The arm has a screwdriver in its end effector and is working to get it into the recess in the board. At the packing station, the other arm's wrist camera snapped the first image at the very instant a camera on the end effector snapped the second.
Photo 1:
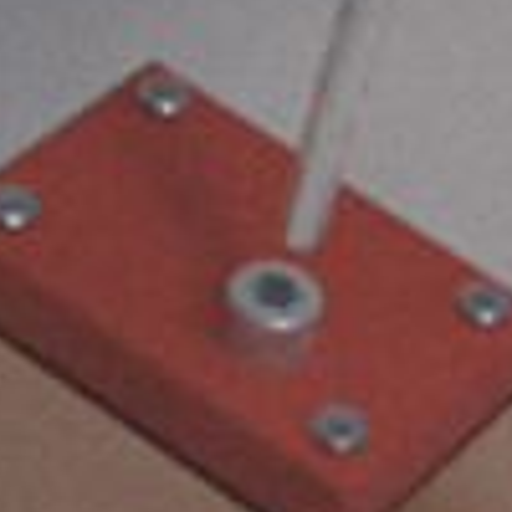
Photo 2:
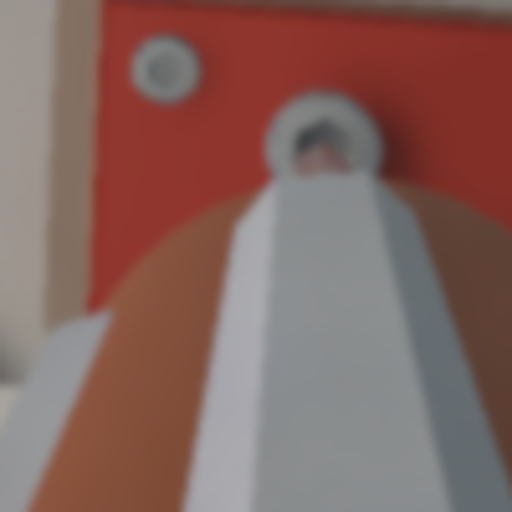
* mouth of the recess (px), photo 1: (276, 291)
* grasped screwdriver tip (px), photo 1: (298, 235)
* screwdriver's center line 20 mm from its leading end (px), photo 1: (346, 74)
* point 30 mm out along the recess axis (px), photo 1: (331, 54)
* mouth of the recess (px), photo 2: (324, 151)
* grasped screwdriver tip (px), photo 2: (321, 173)
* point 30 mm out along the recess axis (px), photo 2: (342, 192)
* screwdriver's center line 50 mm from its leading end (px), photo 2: (332, 308)
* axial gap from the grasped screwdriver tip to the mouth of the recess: 7 mm
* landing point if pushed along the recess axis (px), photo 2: (317, 164)
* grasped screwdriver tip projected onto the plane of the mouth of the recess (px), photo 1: (285, 288)
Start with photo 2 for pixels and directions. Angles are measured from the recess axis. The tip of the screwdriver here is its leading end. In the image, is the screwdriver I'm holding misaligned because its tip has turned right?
Yes
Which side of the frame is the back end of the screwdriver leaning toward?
Left
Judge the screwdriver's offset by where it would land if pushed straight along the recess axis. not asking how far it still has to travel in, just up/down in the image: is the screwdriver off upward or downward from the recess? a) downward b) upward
a
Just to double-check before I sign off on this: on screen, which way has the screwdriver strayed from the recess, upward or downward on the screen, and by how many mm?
Downward, 1 mm
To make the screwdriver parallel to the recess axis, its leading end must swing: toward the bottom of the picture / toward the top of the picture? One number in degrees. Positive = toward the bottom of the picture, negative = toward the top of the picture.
2.3
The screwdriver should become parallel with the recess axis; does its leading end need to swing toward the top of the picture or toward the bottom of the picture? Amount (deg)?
down, 2.3 degrees
